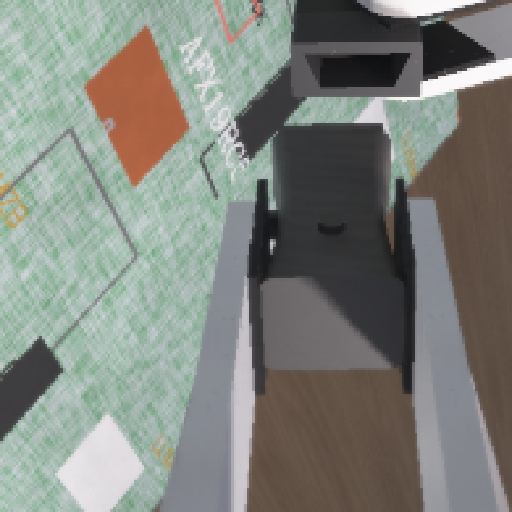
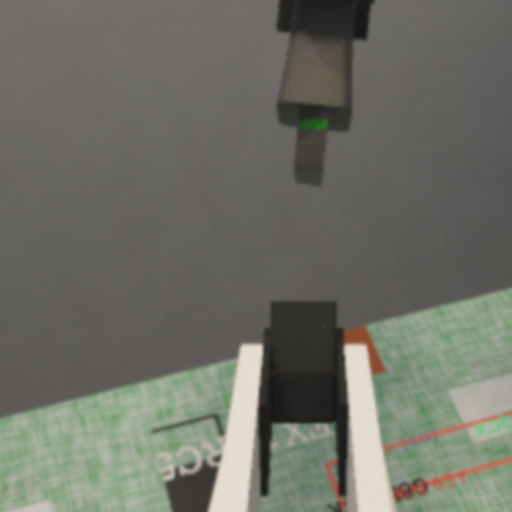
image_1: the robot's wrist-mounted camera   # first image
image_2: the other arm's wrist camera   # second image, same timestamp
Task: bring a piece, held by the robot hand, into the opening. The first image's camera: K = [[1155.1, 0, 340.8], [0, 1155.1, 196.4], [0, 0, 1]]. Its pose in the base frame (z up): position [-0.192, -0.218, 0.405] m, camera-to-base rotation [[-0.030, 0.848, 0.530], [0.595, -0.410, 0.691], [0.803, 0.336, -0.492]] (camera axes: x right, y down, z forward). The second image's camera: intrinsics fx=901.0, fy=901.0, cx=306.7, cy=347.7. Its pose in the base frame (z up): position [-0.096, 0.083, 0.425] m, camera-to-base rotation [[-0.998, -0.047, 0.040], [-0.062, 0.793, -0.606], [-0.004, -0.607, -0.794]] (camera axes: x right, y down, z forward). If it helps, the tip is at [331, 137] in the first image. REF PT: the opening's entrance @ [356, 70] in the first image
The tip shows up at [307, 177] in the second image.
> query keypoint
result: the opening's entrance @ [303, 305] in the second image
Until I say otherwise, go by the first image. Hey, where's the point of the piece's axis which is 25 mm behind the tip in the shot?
[331, 202]

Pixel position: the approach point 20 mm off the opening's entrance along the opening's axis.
[357, 119]

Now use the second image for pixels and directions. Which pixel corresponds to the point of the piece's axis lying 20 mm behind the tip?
[317, 86]

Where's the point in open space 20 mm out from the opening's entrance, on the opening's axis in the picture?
[303, 210]

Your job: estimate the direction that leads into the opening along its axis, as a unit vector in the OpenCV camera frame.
[0.00, 1.00, -0.02]

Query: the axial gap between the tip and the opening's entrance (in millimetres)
28

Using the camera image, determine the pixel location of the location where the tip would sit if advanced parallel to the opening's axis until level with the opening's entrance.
[307, 307]

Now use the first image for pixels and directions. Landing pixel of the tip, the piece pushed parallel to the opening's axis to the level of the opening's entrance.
[333, 66]

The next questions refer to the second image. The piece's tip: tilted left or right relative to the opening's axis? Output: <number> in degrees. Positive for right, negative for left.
-6

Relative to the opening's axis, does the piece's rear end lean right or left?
Right

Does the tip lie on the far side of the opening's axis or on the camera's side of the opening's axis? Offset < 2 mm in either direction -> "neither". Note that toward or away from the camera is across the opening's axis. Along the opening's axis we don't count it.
Far side

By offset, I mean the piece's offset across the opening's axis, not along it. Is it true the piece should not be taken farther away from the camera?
Yes

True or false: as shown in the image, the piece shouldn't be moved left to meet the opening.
False

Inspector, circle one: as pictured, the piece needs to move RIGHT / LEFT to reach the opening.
Left

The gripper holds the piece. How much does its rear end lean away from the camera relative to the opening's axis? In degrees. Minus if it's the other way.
-1

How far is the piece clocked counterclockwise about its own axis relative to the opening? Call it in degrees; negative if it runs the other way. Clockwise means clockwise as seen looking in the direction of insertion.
0
